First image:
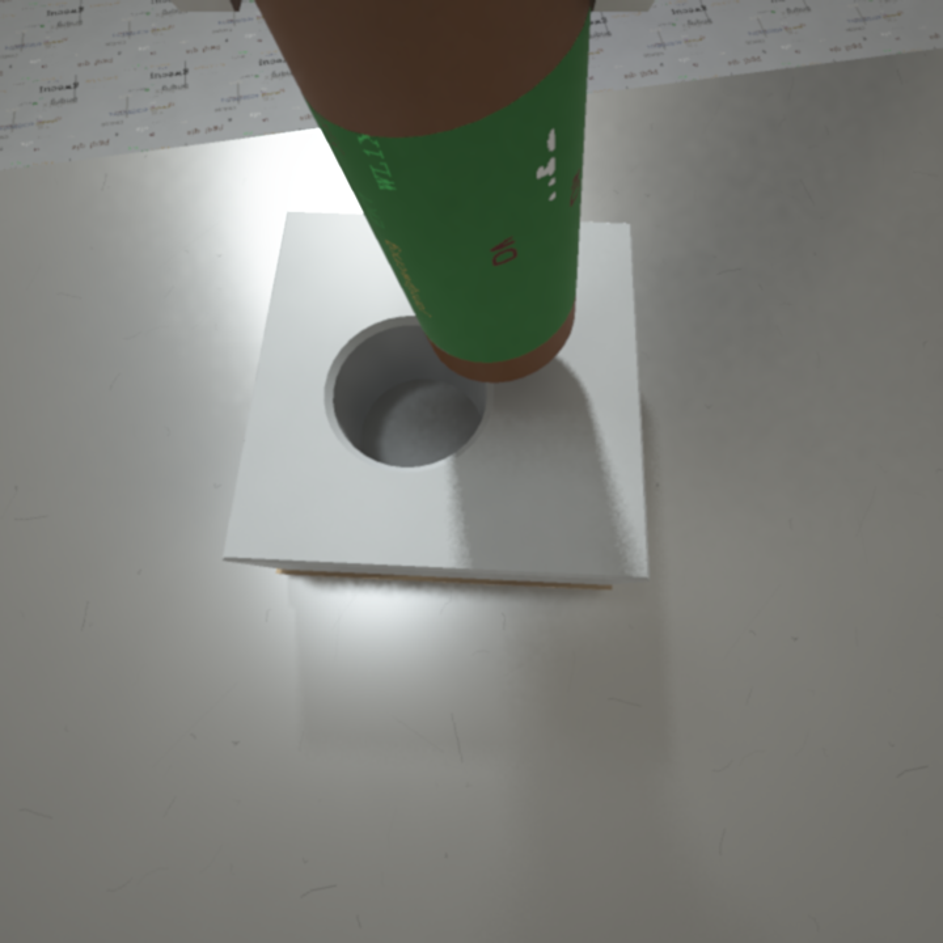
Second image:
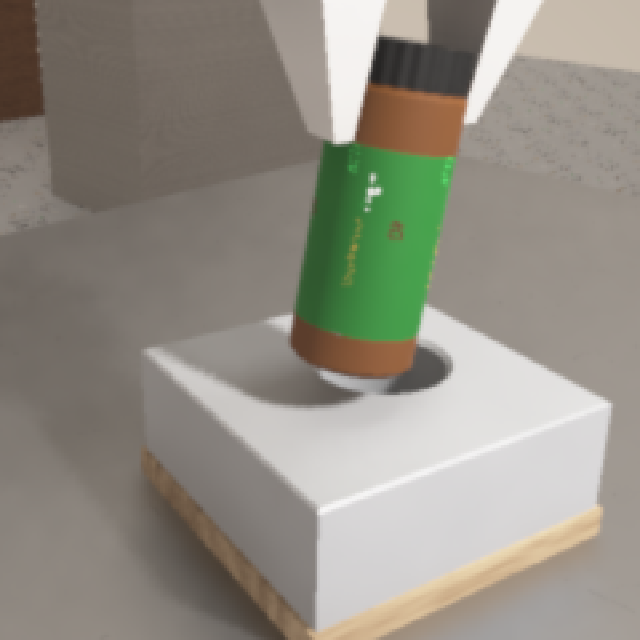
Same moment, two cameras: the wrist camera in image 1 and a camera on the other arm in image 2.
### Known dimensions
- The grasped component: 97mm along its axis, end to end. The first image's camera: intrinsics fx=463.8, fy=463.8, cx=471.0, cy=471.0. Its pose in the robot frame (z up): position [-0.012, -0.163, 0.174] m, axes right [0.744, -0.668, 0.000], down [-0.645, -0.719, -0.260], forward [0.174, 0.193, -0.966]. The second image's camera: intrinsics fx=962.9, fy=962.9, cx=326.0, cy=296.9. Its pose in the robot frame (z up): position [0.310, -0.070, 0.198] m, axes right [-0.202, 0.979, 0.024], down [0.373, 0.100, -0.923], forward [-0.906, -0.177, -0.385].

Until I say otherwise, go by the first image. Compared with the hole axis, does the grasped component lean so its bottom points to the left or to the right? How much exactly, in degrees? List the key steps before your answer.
Bottom at (499, 318)
50 mm back along its center line: (462, 145)
If it were straight, that would be at (518, 142)
The difference has a component of 55.2 px to the left
At about 6.08 px/mm, that's 55.2 / 6.08 = 9.1 mm
Its tail end leans asin(9.1 / 50) = 10° that way, so its bottom points to the right
=> 10° right
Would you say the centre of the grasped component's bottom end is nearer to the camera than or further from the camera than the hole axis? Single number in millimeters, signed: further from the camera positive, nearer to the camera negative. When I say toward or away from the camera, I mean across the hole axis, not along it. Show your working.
The first image: bottom at (499, 318), hole at (409, 390)
The second image: bottom at (349, 356), hole at (381, 360)
Let g be the gap along the axis, d the offset away from the first image's camera, and s the offset to the right in the first image
s ≈ 26.6 mm
In the first image it looks 11.5 mm out along the axis: 0.44 g + 0.88 d - 0.2 s = 11.5
In the second image it looks 0.6 mm out along the axis: 0.9 g - 0.31 d - 0.31 s = 0.6
Solving: g = 14.0 mm, d = 12.1 mm
=> 12.1
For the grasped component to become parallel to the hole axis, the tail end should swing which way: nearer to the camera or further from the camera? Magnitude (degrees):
1° nearer
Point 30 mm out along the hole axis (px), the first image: (392, 333)
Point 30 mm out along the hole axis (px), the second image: (385, 279)
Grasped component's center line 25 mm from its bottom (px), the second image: (364, 280)
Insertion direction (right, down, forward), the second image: [-0.02, 0.92, 0.39]
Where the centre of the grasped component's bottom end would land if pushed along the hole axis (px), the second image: (347, 396)
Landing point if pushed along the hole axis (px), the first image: (497, 346)
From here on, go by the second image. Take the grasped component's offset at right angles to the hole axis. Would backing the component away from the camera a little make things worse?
No
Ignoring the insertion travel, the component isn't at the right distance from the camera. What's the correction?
Move it farther from the camera.
